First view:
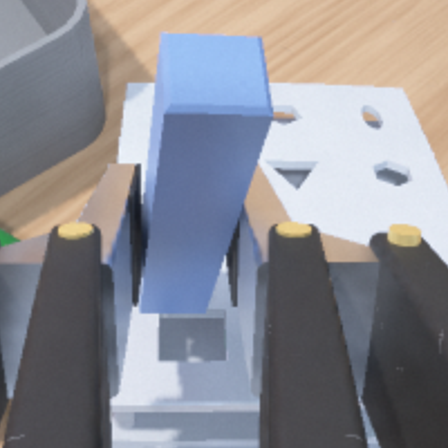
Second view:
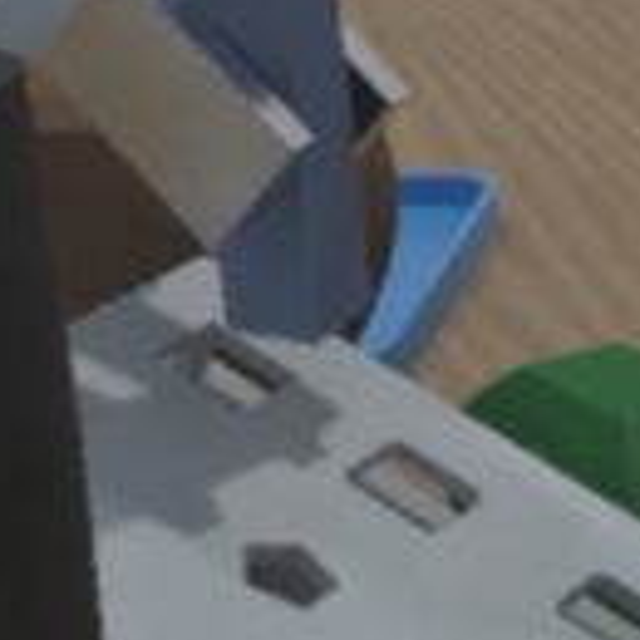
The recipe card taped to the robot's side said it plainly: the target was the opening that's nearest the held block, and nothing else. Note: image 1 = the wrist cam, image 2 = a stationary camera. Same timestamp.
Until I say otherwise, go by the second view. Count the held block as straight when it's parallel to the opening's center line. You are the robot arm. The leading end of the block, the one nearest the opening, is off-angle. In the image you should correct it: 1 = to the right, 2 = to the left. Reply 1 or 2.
2
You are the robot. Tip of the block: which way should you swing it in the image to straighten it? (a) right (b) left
b
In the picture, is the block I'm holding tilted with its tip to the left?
No
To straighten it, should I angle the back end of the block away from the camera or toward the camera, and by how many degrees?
Toward the camera, 4 degrees
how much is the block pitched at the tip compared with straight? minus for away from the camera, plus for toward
+4°
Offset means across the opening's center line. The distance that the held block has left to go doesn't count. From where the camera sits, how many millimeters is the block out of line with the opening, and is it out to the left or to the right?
7.8 mm, to the right
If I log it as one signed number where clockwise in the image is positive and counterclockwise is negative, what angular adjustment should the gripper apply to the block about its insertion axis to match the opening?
4°
